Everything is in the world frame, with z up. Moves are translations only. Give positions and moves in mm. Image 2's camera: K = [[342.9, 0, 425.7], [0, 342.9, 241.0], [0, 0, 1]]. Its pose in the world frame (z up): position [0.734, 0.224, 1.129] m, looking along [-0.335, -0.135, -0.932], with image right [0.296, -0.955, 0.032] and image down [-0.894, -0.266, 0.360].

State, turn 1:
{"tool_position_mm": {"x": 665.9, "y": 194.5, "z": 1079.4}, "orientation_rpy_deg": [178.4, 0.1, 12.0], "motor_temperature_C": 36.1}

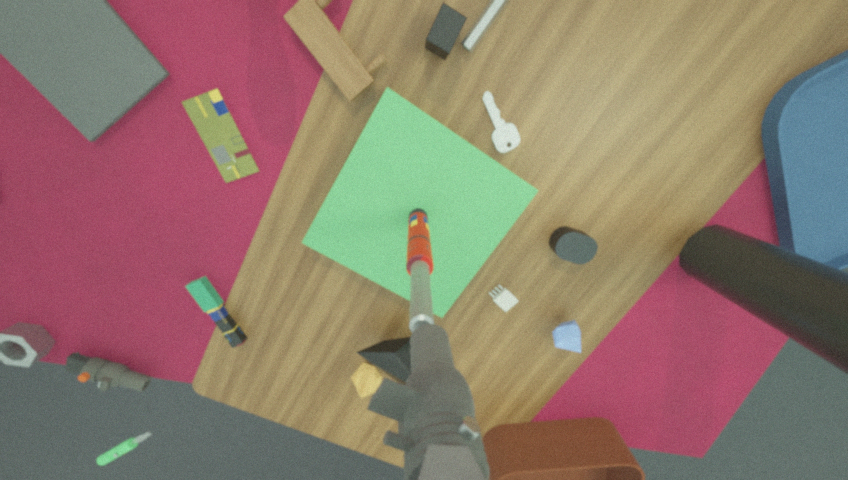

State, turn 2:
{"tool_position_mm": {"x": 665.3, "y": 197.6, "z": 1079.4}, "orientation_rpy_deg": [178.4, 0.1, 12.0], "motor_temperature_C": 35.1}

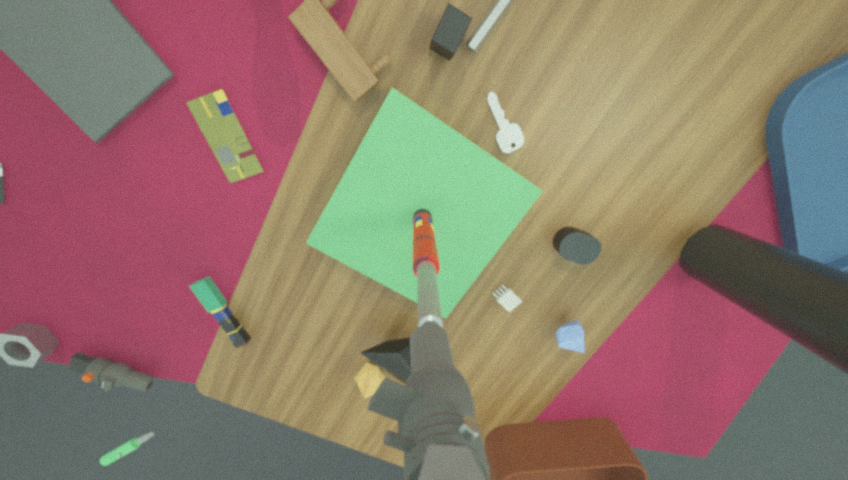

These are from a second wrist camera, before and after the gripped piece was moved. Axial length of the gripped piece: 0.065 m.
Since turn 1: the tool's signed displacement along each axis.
{"x": -0.6, "y": 3.1, "z": 0.0}
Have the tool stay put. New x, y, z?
{"x": 665.3, "y": 197.6, "z": 1079.4}
